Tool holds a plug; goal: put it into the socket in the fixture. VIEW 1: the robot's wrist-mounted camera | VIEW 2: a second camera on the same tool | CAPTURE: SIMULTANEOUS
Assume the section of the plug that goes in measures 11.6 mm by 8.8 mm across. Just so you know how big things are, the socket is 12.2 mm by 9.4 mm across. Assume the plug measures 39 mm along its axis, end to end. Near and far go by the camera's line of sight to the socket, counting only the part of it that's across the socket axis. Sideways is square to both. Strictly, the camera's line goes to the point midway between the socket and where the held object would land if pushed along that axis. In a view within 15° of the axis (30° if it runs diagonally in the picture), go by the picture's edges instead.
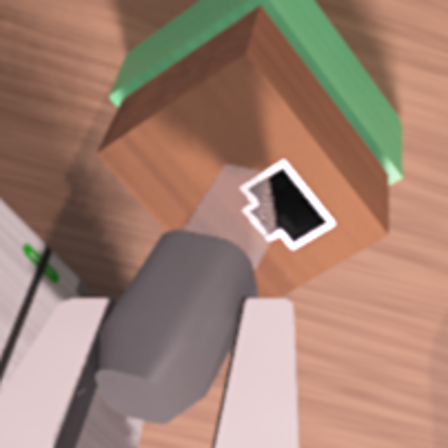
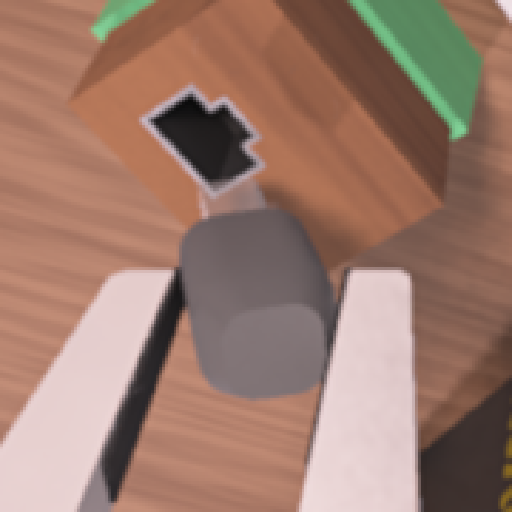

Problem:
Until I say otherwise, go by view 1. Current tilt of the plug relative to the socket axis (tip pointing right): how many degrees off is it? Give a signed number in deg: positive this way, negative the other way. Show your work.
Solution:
Tip at (252, 197)
30 mm back along its center line: (163, 346)
If it were straight, that would be at (226, 314)
The difference has a component of 57.8 px left
At about 7.9 px/mm, that's 57.8 / 7.9 = 7.3 mm
Its rear end leans asin(7.3 / 30) = 14° that way, so its tip points right
=> 14

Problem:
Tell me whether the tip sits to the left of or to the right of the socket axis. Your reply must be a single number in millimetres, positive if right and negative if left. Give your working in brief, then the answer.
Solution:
Tip at (252, 197), socket at (288, 205)
Gap along the axis ≈ 8.8 mm
Pushed straight in, it lands at (258, 169)
Its miss has a component of 36.5 px left
Scale that way ≈ 6.47 px/mm
Offset = 36.5 / 6.47 = 5.6 mm
=> -5.6

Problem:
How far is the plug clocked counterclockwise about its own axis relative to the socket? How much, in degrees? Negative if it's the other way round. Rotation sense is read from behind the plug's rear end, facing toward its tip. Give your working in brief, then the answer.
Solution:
Across its tip, its midline runs from (224, 191) to (279, 202)
Matched to the socket, that would run from (231, 205) to (273, 189)
So it's rolled about 34° clockwise
=> -34

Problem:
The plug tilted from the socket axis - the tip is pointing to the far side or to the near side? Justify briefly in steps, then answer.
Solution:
Tip at (252, 197)
30 mm back along its center line: (163, 346)
If it were straight, that would be at (226, 314)
The difference has a component of 53.1 px to the far side
At about 6.24 px/mm, that's 53.1 / 6.24 = 8.5 mm
Its rear end leans asin(8.5 / 30) = 16° that way, so its tip points to the near side
=> Near side

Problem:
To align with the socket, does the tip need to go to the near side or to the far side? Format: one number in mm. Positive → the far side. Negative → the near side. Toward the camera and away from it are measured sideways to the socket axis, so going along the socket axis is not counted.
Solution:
5.4

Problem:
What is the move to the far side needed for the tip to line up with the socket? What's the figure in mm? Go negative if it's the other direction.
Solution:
5.4
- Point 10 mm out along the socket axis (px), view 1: (282, 239)
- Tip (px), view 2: (232, 226)
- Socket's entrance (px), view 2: (203, 142)
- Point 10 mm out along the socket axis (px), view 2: (186, 184)
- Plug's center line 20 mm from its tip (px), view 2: (252, 284)
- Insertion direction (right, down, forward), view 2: [0.00, -0.57, 0.82]
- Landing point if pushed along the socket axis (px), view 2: (244, 188)

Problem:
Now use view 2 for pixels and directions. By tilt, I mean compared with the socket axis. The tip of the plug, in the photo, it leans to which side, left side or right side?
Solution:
left

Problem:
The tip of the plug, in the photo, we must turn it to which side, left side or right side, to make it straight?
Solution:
right
